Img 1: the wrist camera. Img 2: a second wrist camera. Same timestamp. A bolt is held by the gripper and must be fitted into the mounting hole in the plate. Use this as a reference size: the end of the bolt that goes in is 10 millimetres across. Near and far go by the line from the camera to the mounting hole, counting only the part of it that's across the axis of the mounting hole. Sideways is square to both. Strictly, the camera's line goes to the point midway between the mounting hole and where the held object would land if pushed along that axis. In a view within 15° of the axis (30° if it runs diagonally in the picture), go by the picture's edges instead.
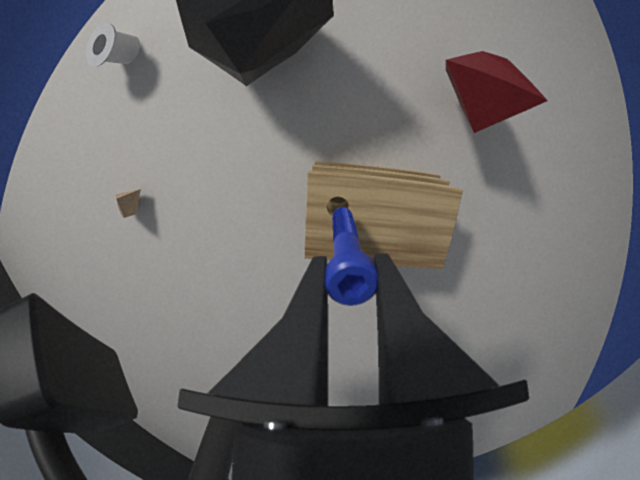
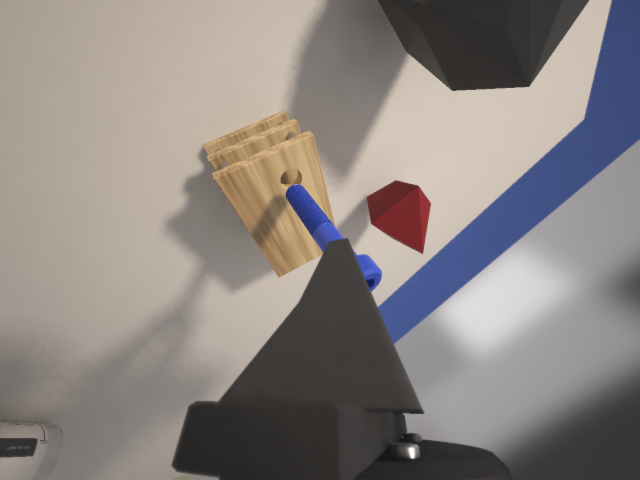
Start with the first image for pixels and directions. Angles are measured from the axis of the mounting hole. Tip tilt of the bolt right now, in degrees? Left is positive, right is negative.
+3°
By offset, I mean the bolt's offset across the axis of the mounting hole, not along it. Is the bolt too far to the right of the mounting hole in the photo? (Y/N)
Y
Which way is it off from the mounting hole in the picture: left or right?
Right
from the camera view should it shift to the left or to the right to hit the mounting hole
to the left
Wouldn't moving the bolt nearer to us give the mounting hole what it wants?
Yes
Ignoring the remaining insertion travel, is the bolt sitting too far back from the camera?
Yes.
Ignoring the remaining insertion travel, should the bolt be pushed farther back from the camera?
No.
